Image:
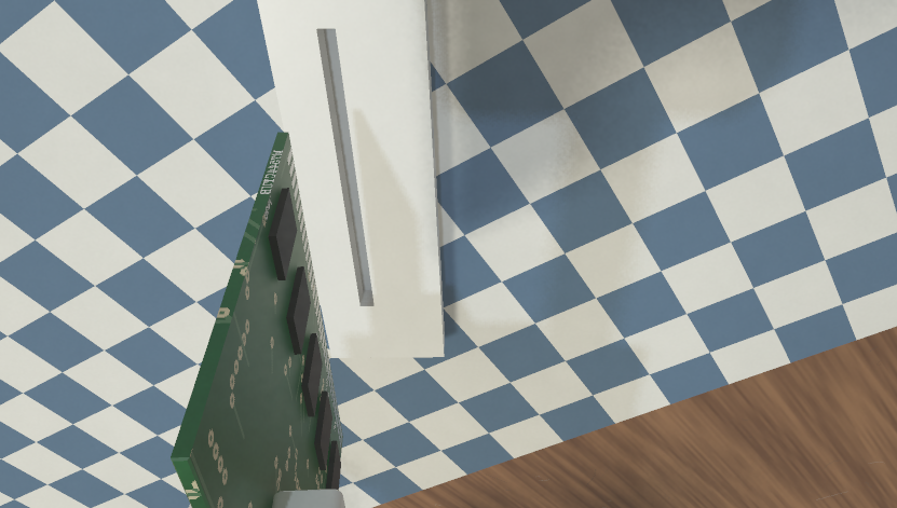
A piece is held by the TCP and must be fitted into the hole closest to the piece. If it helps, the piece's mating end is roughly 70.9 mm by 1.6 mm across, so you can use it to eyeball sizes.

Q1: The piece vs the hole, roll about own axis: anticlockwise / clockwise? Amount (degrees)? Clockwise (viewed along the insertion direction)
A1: Clockwise, 0.8°
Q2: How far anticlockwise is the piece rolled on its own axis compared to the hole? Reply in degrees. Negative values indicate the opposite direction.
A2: -0.8
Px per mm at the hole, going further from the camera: 3.7
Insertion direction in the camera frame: [0.00, -0.65, 0.76]
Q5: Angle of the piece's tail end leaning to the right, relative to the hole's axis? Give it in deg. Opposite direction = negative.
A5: 2.2
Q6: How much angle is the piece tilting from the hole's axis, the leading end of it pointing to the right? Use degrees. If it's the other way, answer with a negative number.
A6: -2.2
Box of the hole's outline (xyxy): [316, 28, 374, 306]
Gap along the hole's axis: 39.8 mm
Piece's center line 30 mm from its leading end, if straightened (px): [282, 458]
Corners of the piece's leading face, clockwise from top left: [279, 140], [290, 139], [342, 431], [334, 431]
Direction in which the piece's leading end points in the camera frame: [-0.05, -0.62, 0.78]
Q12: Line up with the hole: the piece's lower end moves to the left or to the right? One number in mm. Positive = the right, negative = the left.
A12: 1.1
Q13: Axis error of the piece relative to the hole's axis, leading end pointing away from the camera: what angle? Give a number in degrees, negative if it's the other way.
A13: 2.6
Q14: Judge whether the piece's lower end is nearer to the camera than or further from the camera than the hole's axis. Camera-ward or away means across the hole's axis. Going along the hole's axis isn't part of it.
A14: Nearer
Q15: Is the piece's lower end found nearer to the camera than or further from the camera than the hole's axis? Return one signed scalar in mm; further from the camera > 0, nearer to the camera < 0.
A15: -1.6
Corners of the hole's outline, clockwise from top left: [316, 28], [335, 28], [374, 306], [360, 306]
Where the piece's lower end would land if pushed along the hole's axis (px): [346, 181]
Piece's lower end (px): [316, 310]
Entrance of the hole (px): [349, 188]
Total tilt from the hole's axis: 3.4°
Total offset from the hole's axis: 1.9 mm
